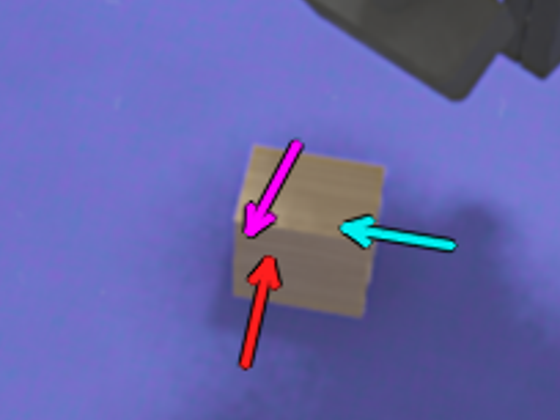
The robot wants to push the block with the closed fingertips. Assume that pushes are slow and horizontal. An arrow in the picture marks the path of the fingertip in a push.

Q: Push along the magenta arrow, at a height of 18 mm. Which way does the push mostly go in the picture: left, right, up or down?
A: down

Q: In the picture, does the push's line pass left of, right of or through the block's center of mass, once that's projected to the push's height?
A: Left of it

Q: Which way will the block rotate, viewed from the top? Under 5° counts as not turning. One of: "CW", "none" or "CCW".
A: CCW
